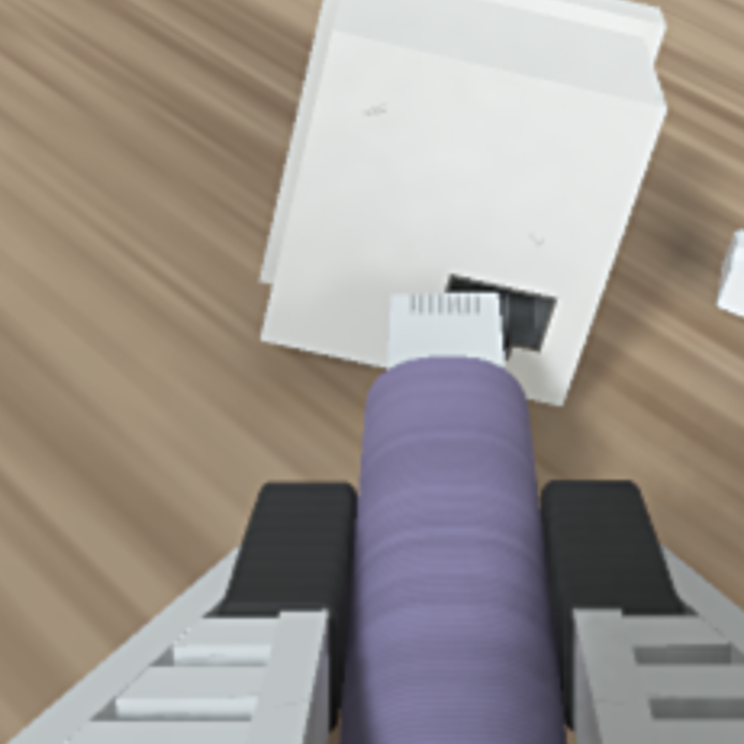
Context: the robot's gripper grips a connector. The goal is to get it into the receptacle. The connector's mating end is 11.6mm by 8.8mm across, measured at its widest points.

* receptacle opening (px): (495, 313)
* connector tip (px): (444, 318)
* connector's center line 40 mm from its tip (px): (450, 626)
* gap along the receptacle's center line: 9 mm
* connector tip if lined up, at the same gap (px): (497, 362)
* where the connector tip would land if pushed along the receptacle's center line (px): (446, 271)
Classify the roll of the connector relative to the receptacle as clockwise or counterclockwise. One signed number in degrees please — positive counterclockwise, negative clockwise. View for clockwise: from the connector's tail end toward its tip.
14
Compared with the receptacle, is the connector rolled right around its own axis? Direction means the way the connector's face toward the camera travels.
no
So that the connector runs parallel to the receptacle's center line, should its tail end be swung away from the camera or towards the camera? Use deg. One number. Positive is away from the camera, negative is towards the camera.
3
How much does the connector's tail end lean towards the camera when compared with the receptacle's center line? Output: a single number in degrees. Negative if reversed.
3
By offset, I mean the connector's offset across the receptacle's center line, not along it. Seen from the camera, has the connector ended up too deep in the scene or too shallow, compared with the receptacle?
Too shallow
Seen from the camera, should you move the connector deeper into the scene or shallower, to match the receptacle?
Deeper
